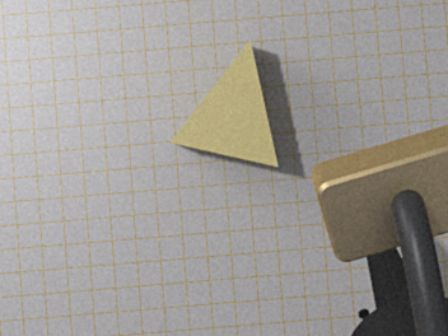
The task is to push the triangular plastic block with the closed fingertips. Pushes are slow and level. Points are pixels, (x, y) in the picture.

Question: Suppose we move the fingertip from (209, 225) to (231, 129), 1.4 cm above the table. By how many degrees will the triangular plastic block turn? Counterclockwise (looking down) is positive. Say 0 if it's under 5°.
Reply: 0

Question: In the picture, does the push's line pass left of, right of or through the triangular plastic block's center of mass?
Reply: Through it

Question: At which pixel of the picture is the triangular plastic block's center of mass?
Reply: (234, 117)

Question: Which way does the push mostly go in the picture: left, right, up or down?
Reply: up
